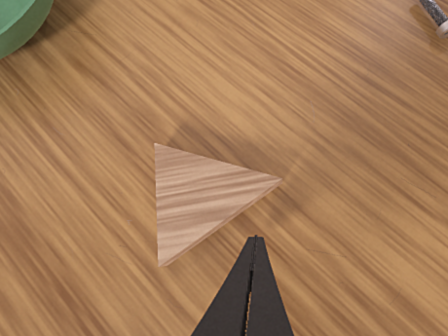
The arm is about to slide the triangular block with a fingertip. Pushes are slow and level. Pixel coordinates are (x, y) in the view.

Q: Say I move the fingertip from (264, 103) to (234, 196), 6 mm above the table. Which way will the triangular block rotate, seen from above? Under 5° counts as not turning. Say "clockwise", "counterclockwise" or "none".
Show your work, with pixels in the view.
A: In the view, it goes mostly down.
The center of mass is at (201, 195).
The push's line passes right of the center of mass.
Pushing down, right of the center of mass, turns it clockwise.
Answer: clockwise
